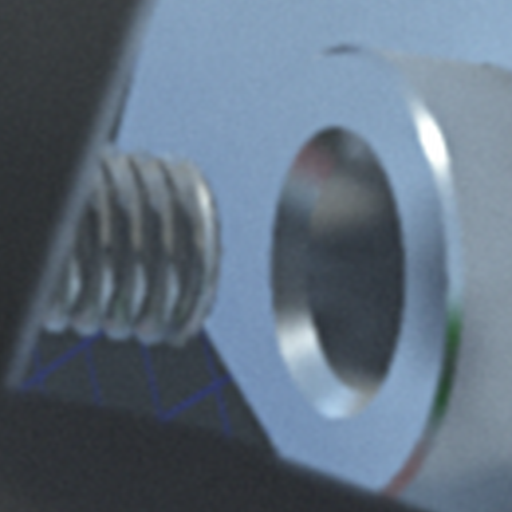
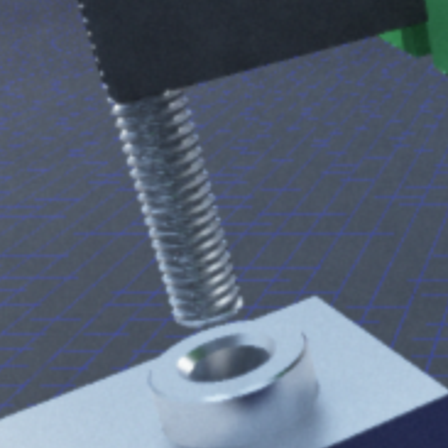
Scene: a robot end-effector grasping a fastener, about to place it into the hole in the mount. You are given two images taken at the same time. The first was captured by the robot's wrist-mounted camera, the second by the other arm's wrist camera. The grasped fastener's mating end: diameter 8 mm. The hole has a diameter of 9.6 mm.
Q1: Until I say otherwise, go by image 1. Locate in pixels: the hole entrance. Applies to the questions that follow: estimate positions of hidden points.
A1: [334, 269]
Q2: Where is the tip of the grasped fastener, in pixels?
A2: [184, 250]
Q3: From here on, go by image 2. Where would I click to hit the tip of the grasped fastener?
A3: [209, 311]
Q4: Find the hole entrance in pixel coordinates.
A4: [227, 357]
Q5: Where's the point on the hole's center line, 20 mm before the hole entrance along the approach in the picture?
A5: [180, 195]
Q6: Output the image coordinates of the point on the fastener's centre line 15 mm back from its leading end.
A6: [173, 187]
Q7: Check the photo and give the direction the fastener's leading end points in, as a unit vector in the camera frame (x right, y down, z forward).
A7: [0.19, 0.88, 0.44]
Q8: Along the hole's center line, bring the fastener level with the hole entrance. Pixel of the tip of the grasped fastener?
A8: [223, 360]
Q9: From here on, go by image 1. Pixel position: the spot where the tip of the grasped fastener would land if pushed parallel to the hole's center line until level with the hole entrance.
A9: [325, 269]
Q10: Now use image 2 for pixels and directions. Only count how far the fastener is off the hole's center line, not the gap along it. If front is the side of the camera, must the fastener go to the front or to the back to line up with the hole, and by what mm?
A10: To the back, 0.6 mm.
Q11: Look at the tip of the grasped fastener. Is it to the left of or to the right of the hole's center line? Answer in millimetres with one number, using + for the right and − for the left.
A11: -0.5
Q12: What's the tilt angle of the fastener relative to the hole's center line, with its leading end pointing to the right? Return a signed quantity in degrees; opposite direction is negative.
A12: 0.0
